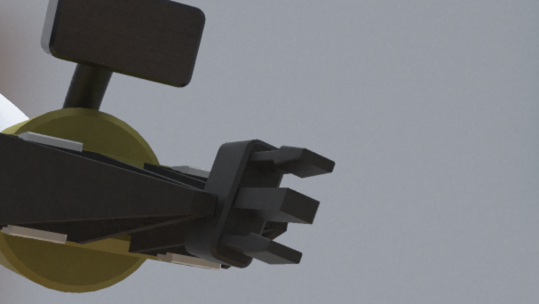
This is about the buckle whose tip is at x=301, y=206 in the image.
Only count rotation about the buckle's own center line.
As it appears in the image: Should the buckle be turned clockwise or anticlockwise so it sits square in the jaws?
anticlockwise
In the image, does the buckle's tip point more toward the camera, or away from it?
toward
